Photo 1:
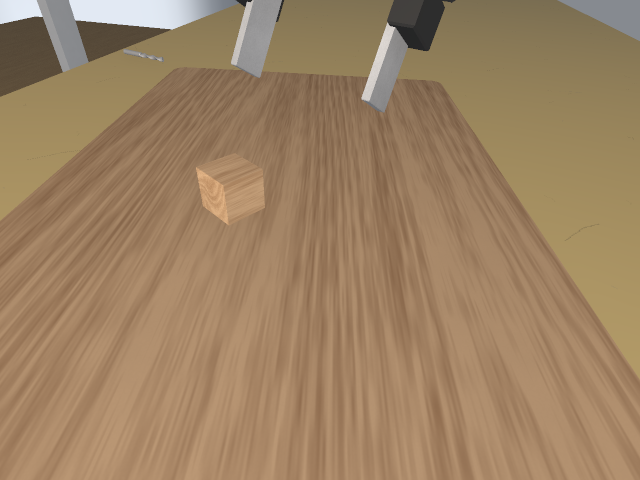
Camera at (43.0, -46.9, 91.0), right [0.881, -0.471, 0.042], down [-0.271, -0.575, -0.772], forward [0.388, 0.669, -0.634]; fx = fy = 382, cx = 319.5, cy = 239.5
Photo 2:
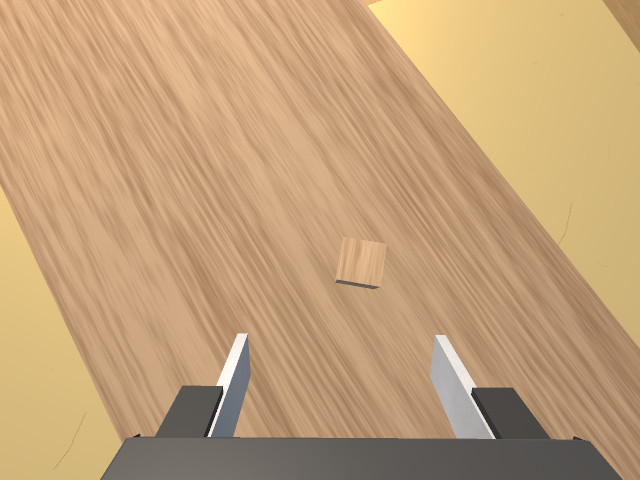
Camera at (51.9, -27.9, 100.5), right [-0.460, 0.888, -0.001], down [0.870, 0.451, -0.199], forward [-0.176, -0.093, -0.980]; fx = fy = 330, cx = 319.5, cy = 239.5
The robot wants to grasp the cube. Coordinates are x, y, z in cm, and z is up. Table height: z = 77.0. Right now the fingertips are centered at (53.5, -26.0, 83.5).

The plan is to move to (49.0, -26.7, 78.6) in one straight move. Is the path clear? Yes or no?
Yes

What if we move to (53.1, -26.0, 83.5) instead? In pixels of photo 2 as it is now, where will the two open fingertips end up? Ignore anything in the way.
(253, 347) and (435, 348)

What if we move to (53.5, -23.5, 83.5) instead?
(293, 378) and (478, 379)
